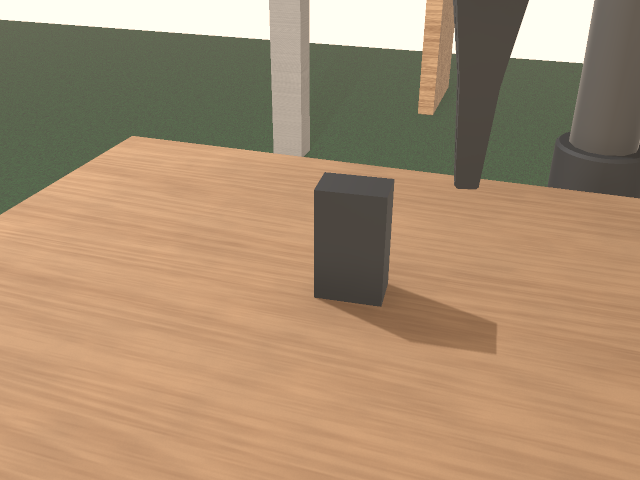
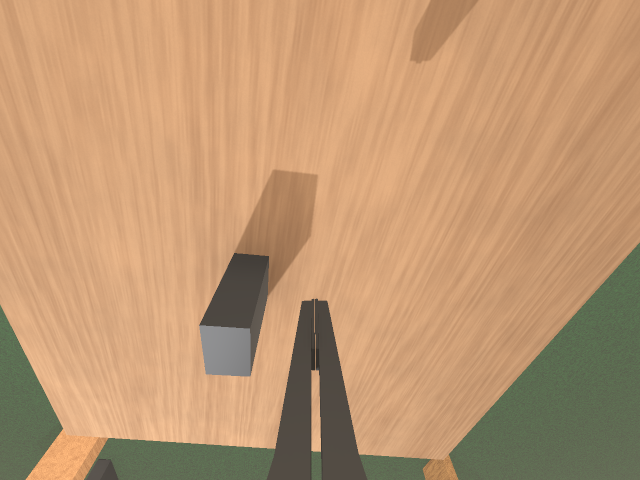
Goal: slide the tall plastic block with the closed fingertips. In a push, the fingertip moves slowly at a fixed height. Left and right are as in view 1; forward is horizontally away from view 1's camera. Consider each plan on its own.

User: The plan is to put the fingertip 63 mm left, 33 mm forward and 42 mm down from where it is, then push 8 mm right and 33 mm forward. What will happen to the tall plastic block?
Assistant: It starts to tip over.

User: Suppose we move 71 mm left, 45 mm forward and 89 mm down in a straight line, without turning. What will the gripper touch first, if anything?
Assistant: The tall plastic block
